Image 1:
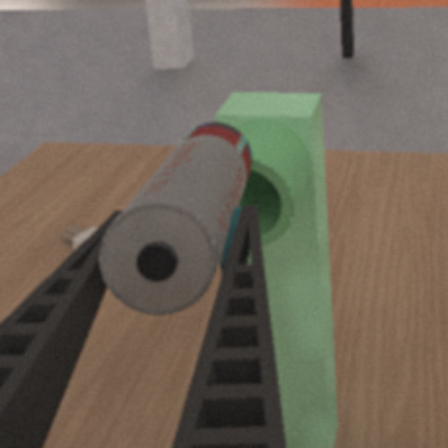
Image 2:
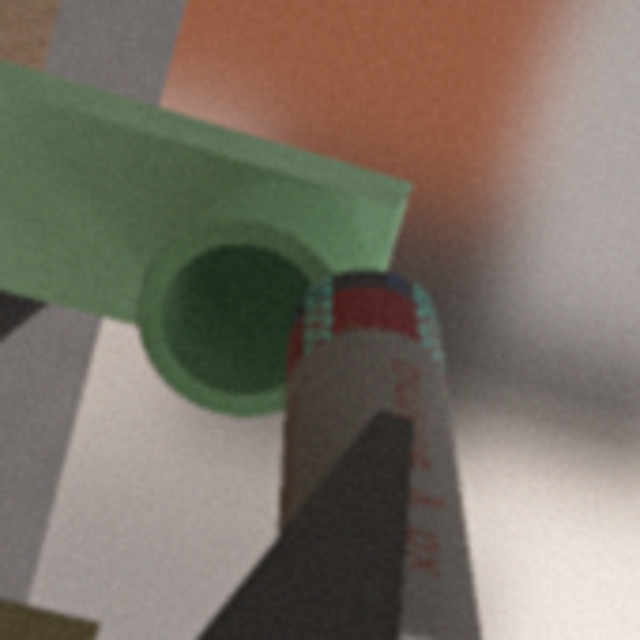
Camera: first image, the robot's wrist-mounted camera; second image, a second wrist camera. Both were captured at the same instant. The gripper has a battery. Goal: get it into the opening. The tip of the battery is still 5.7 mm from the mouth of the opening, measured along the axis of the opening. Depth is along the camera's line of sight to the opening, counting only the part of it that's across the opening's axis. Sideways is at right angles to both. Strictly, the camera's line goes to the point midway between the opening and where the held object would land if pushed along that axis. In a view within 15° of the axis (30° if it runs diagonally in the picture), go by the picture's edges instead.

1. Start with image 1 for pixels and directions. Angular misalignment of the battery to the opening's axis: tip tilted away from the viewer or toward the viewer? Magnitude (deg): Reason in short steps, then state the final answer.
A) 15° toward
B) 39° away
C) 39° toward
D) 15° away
Tip at (215, 158)
50 mm back along its center line: (180, 220)
If it were straight, that would be at (142, 264)
The difference has a component of 50.9 px toward the viewer
At about 3.9 px/mm, that's 50.9 / 3.9 = 13.1 mm
Its tail end leans asin(13.1 / 50) = 15° that way, so its tip points away from the viewer
Final answer: D

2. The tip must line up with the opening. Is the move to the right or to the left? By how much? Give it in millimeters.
Right, 13.8 mm

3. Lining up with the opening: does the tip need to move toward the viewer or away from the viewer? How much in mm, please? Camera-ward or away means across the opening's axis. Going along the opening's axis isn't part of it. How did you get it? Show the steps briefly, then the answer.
Image 1: tip at (215, 158), opening at (243, 203)
Image 2: tip at (364, 332), opening at (242, 320)
Let g be the gap along the axis, d the offset away from image 1's camera, and s the offset to the right in image 1
s ≈ -13.8 mm
In image 1 it looks -7.4 mm out along the axis: 0.56 g + 0.83 d + 0.05 s = -7.4
In image 2 it looks 14.8 mm across the axis (right is positive): -0.97 d - 0.23 s = 14.8
Solving: g = 5.8 mm, d = -12.0 mm
Final answer: Away, 12.0 mm

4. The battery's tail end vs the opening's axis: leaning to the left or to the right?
Right
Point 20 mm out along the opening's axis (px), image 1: (224, 241)
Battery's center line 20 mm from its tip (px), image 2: (367, 411)
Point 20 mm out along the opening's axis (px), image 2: (209, 366)
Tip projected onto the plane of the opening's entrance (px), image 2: (369, 320)
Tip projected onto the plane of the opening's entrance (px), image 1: (221, 149)

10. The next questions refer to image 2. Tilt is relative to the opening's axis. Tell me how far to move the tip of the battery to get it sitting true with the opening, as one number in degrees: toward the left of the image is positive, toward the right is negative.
-13°

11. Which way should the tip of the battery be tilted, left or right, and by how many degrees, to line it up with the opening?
Right, 13 degrees
